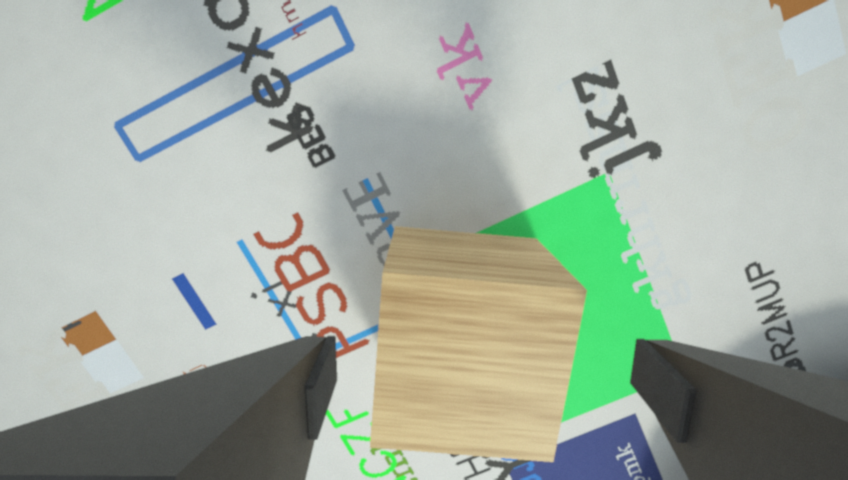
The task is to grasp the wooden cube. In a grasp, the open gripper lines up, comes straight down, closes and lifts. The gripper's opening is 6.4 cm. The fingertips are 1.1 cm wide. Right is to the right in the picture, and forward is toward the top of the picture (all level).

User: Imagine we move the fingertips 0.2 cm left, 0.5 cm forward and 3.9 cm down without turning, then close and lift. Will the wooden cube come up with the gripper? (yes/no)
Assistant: yes

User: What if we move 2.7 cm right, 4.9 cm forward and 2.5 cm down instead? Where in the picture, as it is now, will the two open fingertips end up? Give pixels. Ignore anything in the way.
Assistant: [457, 123] and [721, 126]

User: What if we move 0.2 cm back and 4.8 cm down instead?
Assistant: [365, 285] and [563, 287]

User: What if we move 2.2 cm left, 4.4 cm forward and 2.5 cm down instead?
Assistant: [255, 143] and [516, 146]

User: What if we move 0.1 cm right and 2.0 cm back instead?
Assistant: [344, 435] and [624, 438]

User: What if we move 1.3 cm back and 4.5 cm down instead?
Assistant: [365, 322] and [564, 324]

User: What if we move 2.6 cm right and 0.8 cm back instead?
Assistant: [456, 389] and [745, 391]

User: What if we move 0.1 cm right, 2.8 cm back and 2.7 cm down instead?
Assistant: [363, 396] and [583, 398]
